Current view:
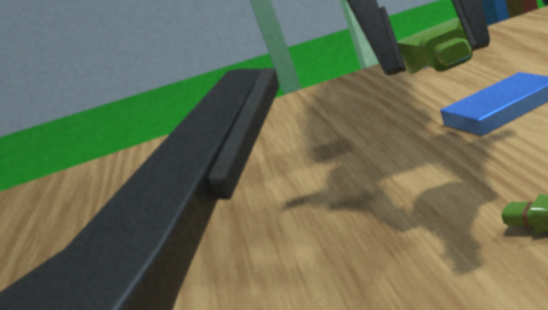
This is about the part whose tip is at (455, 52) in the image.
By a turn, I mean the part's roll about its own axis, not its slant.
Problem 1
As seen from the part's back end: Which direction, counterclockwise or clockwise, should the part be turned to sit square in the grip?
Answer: Counterclockwise
